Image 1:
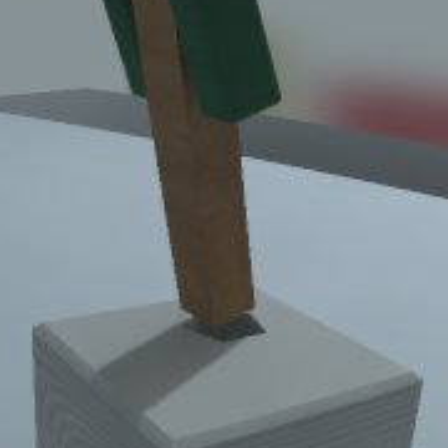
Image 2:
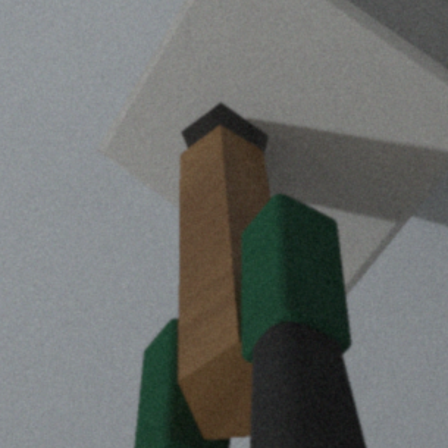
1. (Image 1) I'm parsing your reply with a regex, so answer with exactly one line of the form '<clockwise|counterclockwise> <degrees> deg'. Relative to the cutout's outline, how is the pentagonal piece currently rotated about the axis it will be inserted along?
clockwise 3 deg
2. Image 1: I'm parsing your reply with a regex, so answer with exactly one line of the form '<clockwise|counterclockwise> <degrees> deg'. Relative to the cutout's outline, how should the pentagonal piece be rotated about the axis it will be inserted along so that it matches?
counterclockwise 3 deg
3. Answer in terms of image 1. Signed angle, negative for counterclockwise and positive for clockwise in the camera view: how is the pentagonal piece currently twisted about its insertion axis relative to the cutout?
3°
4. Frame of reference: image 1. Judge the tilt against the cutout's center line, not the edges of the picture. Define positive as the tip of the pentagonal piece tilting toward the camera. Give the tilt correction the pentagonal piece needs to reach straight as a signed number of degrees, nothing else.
19
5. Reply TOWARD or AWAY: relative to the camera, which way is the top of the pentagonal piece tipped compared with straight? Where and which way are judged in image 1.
TOWARD
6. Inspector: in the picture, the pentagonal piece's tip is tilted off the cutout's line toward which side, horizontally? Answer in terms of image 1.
Right
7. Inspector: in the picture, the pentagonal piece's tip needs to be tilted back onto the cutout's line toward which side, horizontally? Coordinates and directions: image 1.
Left
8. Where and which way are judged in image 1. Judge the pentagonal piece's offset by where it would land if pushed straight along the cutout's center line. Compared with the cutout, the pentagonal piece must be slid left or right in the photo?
Right
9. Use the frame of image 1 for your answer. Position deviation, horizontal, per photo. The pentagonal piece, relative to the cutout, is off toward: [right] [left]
Left
